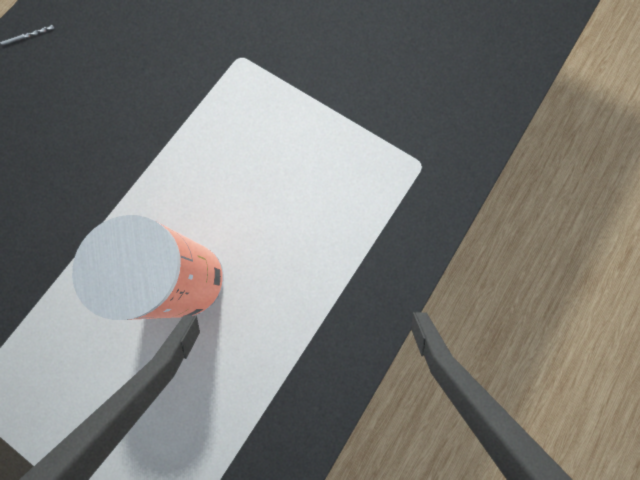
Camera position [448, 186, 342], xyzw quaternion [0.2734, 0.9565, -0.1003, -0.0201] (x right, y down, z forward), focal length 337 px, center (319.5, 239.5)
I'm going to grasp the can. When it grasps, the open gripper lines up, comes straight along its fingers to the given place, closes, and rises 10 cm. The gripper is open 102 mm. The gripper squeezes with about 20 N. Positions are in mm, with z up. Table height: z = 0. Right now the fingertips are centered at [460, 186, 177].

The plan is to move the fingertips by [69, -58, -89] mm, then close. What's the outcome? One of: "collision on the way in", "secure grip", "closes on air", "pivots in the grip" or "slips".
collision on the way in

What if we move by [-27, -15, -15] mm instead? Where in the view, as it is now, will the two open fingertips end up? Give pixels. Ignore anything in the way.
[240, 270] and [430, 267]

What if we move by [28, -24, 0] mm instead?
[124, 311] and [334, 308]

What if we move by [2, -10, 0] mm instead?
[184, 308] and [396, 305]

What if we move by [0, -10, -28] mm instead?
[208, 305] and [389, 303]
